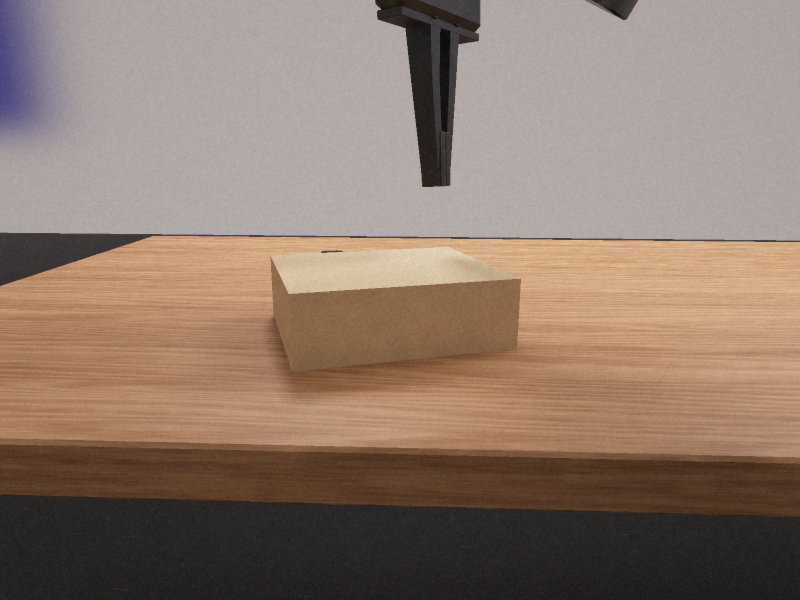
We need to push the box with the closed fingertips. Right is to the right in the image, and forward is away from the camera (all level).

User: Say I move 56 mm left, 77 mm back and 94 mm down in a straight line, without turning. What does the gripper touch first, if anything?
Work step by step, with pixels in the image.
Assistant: Path of the gripper's tip: (436, 186) to (361, 328)
Height above the table: 100 mm to 6 mm
After 74 mm, a finger hits the box at (391, 259).
Answer: The box
